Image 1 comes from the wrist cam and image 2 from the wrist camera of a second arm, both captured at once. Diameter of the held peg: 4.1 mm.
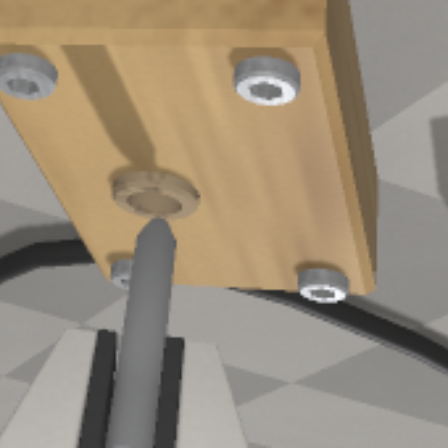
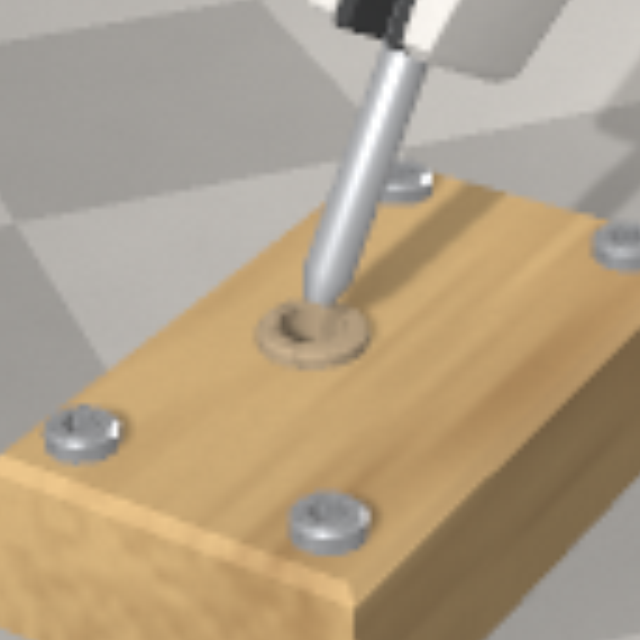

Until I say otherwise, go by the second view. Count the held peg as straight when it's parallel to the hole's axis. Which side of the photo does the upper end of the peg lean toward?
The right.

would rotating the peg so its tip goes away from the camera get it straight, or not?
yes
